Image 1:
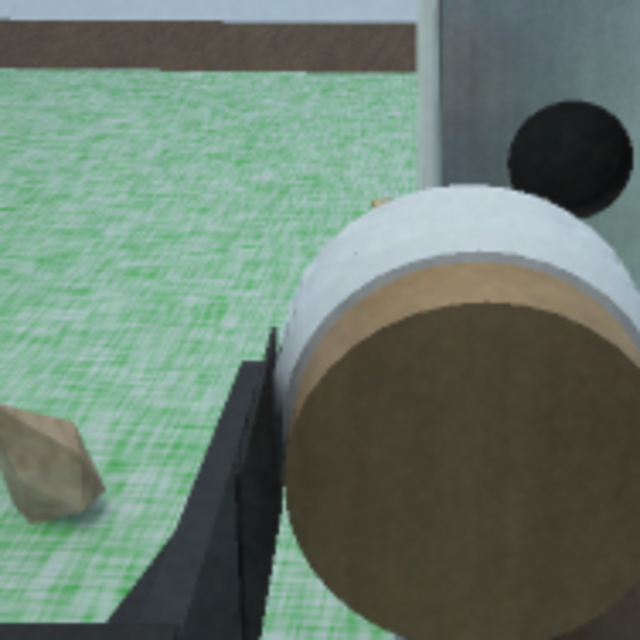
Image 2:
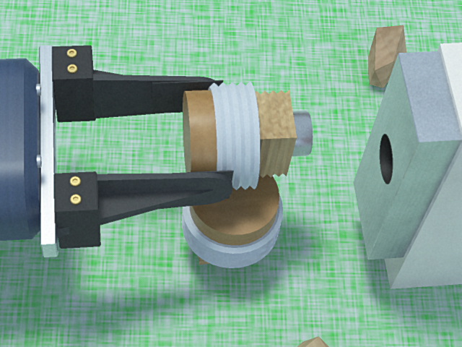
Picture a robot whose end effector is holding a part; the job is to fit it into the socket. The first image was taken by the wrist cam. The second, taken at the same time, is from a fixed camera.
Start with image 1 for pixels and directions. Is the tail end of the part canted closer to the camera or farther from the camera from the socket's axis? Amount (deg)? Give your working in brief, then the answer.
If it were straight, the part would be seen about 23° from end-on
It's seen about 23° from end-on
Its tail end leans 23 - 23 = 0°
Answer: 0°

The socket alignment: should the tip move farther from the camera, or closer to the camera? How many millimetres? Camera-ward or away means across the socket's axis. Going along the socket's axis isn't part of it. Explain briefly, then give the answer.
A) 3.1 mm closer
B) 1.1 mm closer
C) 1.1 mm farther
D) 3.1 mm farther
Image 1: tip at [454, 284], socket at [570, 161]
Image 2: tip at [308, 133], socket at [386, 159]
Let g be the gap along the axis, d the offset away from image 1's camera, and s the offset to the right in image 1
s ≈ -22.8 mm
In image 1 it looks 8.1 mm out along the axis: 0.33 g + 0.93 d + 0.18 s = 8.1
In image 2 it looks 32.2 mm out along the axis: 0.97 g + 0.17 d - 0.19 s = 32.2
Solving: g = 28.2 mm, d = 3.1 mm
Answer: A

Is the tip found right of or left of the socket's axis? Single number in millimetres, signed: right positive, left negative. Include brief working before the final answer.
Tip at [454, 284], socket at [570, 161]
Gap along the axis ≈ 28.2 mm
Pushed straight in, it lands at [445, 218]
Its miss has a component of 136.5 px left
Scale that way ≈ 5.98 px/mm
Offset = 136.5 / 5.98 = 22.8 mm
Answer: -22.8

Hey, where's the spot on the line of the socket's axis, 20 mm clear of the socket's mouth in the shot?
[591, 200]

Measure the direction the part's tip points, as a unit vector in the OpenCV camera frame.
[0.00, -0.28, 0.96]

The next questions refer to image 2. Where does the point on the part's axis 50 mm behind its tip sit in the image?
[191, 138]

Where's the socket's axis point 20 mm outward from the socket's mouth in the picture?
[338, 161]

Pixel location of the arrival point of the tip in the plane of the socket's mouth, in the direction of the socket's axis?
[372, 129]

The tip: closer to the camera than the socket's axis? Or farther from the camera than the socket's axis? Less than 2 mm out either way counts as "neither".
Farther

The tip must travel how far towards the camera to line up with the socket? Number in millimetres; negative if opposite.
19.2
